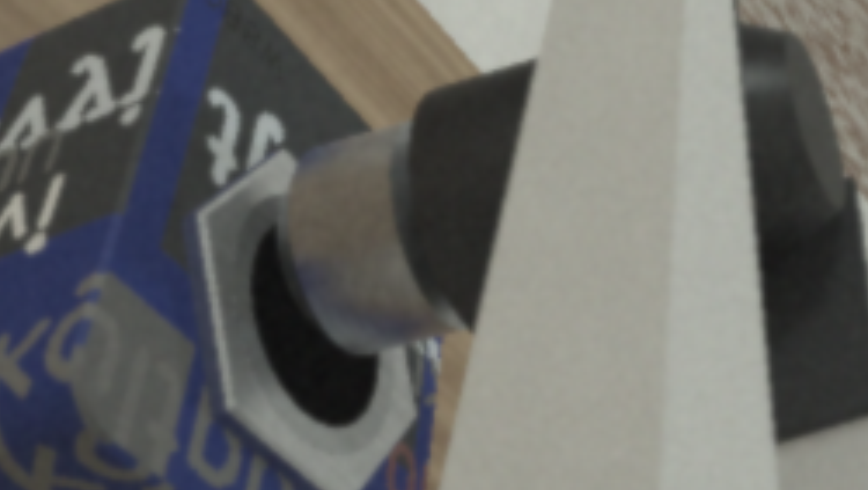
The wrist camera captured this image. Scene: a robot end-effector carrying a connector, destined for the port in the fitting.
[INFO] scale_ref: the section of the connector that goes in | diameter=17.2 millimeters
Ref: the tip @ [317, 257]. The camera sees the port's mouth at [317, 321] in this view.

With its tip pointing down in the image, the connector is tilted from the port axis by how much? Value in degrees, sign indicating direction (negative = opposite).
-4
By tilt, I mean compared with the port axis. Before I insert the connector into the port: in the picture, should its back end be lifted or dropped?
Lifted
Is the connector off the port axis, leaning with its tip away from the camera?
No
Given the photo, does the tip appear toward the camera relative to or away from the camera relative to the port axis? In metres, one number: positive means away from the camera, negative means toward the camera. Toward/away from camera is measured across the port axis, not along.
0.001
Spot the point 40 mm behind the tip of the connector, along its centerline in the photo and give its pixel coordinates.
[783, 128]
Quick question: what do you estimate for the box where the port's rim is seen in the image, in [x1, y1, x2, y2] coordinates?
[250, 218, 378, 427]
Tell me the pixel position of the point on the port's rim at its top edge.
[283, 220]
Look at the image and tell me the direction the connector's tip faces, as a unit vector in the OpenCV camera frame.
[-0.92, 0.28, 0.27]
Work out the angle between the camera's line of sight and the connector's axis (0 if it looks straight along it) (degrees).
62°
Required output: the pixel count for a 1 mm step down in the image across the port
12.4
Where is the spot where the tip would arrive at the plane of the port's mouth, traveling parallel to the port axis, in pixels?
[301, 263]
